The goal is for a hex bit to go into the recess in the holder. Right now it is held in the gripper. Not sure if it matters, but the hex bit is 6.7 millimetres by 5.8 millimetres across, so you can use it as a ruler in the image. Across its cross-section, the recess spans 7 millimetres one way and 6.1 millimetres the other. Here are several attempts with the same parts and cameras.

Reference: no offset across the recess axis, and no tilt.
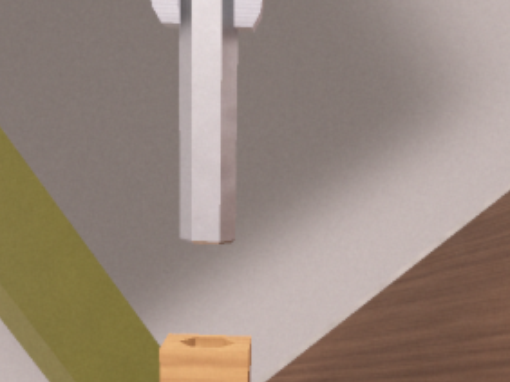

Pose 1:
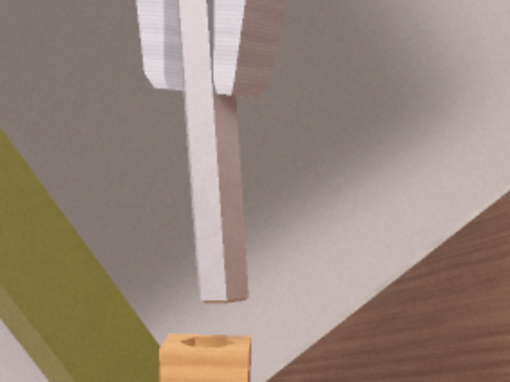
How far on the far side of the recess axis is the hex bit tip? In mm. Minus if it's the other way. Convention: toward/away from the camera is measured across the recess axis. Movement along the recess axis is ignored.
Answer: -0.3
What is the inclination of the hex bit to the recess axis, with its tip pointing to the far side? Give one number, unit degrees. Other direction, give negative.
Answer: -3
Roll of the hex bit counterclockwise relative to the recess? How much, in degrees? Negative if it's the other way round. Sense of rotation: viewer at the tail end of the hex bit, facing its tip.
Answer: -20
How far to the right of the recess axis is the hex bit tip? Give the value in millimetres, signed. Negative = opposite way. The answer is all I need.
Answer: 2.0

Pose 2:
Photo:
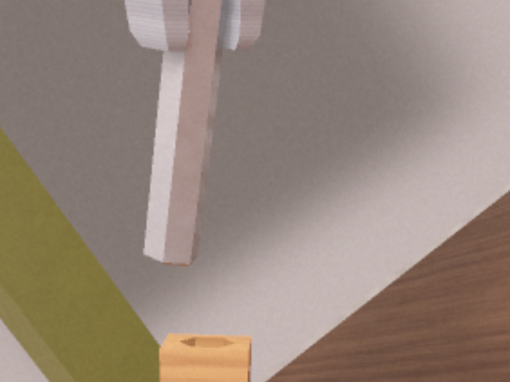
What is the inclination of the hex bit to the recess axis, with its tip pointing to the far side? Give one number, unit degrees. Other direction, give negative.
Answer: 10
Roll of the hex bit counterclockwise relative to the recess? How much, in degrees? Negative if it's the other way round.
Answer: 20
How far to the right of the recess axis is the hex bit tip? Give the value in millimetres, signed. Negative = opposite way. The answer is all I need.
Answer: -4.5

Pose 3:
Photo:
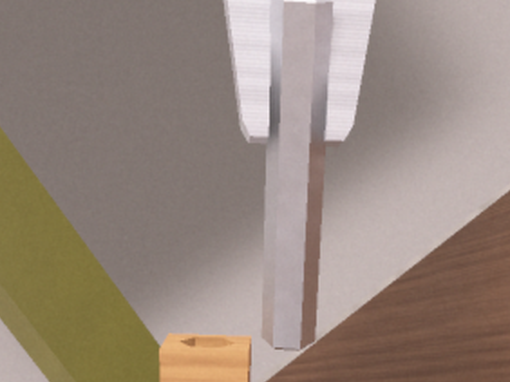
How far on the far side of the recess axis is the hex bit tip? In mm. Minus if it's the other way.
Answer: -1.9
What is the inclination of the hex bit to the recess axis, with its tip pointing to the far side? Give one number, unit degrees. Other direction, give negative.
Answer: 11
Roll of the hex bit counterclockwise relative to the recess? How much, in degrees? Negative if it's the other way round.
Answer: -4
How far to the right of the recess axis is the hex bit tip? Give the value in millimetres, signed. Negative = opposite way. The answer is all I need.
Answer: 10.0

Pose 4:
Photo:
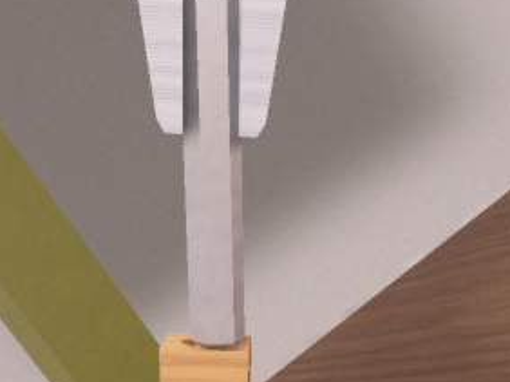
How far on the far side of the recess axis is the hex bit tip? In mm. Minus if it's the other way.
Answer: -2.5
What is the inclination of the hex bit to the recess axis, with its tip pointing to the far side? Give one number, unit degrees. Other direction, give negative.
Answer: 0
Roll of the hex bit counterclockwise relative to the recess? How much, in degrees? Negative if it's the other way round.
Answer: 10
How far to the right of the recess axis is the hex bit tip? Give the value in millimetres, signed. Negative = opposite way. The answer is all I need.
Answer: 1.3

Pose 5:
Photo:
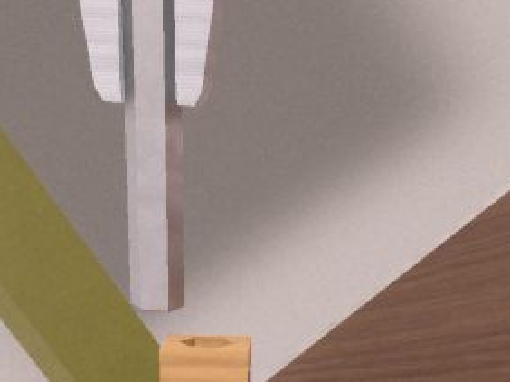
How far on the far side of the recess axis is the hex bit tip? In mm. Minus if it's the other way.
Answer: 3.2
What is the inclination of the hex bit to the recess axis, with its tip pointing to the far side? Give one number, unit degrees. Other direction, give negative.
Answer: 5
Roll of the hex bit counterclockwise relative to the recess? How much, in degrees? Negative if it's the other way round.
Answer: 0
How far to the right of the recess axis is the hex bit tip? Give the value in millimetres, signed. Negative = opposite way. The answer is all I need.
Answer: -6.1
